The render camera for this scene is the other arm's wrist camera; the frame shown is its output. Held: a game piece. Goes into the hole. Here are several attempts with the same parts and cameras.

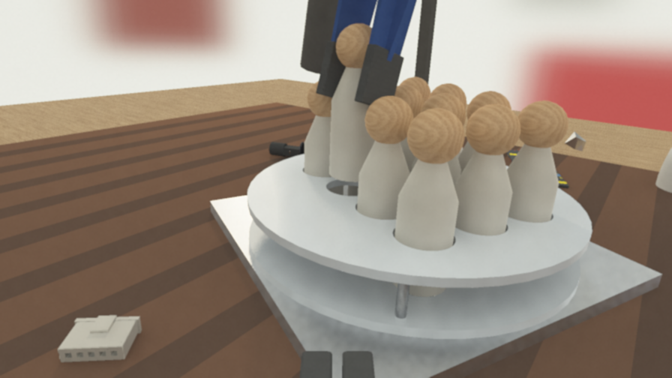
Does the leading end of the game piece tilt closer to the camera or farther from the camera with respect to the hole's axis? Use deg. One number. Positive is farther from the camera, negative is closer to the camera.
-0.1

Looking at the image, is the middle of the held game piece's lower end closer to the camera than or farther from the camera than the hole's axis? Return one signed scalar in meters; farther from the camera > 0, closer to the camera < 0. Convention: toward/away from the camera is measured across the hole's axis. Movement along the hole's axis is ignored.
-0.001

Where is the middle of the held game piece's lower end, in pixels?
[351, 174]

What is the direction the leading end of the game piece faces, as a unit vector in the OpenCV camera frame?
[-0.04, 0.94, 0.34]

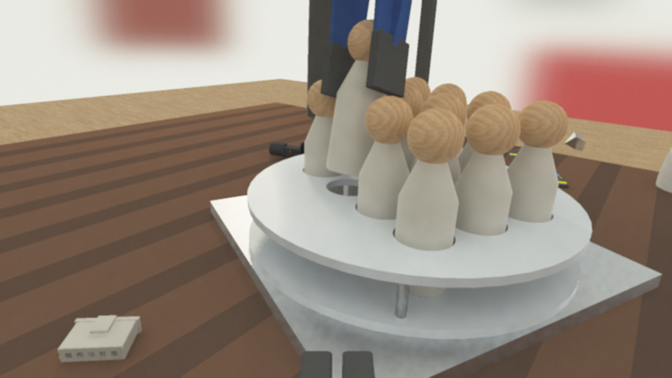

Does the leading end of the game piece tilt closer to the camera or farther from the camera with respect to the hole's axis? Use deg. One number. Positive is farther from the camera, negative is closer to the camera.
-7.9

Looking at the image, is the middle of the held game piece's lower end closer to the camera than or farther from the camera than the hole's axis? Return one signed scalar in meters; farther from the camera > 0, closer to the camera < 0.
-0.005

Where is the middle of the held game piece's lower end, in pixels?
[348, 170]

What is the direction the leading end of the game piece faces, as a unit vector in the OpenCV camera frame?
[-0.15, 0.97, 0.21]

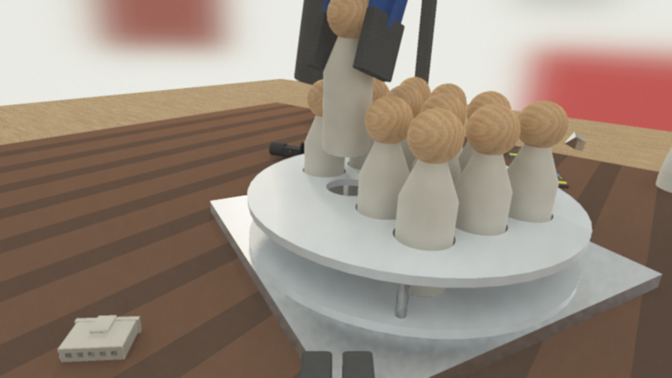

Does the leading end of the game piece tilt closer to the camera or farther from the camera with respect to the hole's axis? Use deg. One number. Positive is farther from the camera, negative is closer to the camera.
8.3

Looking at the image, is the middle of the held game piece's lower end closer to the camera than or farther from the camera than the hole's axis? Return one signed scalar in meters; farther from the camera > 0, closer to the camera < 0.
-0.002

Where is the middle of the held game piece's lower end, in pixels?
[345, 148]

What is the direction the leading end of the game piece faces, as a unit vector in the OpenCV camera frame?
[-0.03, 0.88, 0.47]

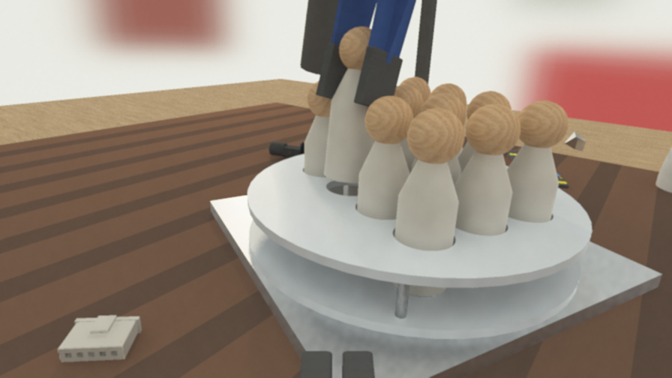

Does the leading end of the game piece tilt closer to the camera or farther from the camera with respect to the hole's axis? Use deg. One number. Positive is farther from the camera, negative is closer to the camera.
-4.0

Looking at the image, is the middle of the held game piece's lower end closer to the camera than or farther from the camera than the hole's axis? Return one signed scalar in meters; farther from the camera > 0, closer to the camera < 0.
-0.002

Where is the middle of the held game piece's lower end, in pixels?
[346, 176]

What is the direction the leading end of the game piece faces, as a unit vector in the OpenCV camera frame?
[-0.11, 0.96, 0.27]

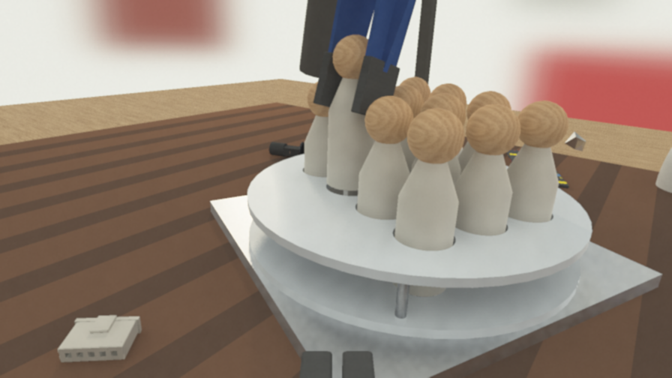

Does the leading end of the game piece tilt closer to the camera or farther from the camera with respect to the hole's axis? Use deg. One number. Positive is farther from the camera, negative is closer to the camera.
0.0

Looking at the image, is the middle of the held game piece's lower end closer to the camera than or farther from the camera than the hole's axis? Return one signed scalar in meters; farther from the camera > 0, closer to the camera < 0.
0.000

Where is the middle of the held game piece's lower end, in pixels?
[349, 183]

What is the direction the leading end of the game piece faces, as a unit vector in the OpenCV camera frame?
[-0.04, 0.94, 0.34]
